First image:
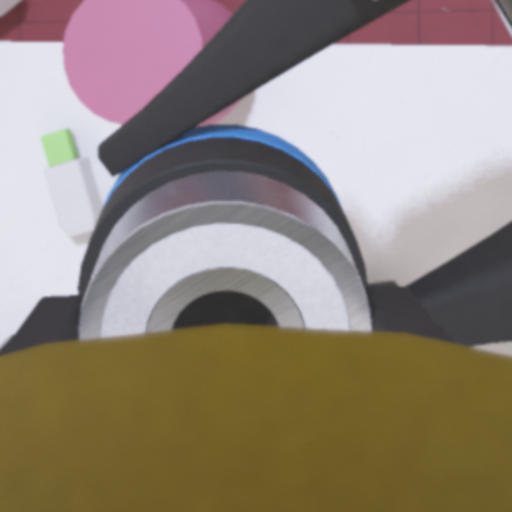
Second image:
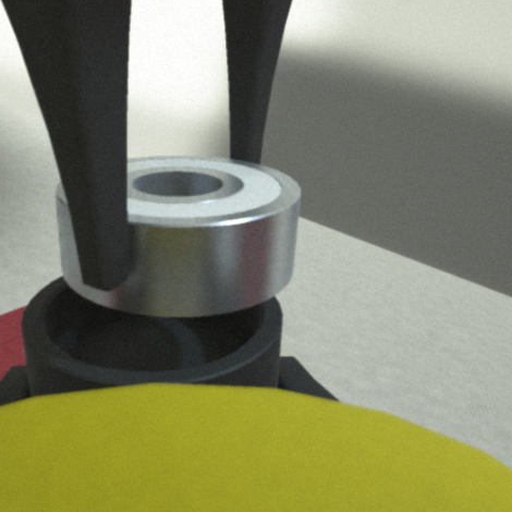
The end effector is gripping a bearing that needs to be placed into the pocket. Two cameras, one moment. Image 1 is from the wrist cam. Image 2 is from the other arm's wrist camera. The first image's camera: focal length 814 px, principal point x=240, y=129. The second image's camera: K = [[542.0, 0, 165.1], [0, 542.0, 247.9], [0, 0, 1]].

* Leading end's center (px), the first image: x=225, y=297
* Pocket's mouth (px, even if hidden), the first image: x=223, y=300
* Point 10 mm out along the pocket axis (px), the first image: x=223, y=326
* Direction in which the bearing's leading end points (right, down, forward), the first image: [-0.02, -0.23, 0.97]
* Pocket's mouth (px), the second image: x=152, y=305
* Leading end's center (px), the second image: x=177, y=259
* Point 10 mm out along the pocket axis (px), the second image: x=151, y=261
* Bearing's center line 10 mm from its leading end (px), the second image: x=177, y=210
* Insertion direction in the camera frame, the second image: [0.02, 0.92, 0.39]
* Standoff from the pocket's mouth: 12 mm
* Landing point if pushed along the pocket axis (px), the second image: x=177, y=313
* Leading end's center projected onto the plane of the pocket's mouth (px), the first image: x=224, y=268
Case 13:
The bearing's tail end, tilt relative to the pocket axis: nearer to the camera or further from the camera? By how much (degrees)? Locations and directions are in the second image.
0.1° nearer
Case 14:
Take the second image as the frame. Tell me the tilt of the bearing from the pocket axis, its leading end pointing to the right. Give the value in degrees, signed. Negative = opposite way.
-0.7
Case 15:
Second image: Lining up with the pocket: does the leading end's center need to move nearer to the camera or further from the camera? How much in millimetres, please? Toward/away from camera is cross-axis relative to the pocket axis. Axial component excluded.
4 mm further
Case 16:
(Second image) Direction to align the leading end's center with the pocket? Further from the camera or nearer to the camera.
Further
